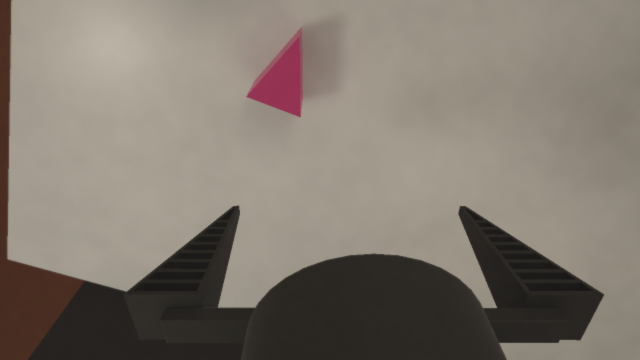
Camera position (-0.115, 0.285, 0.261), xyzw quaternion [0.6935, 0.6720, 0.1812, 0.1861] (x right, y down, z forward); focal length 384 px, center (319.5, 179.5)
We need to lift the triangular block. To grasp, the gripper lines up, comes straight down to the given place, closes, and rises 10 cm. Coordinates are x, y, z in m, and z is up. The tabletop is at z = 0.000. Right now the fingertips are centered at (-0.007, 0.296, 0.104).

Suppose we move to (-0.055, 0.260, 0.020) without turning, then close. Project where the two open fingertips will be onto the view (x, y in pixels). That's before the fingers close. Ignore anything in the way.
(195, 69) and (369, 70)

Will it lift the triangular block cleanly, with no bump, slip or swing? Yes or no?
Yes
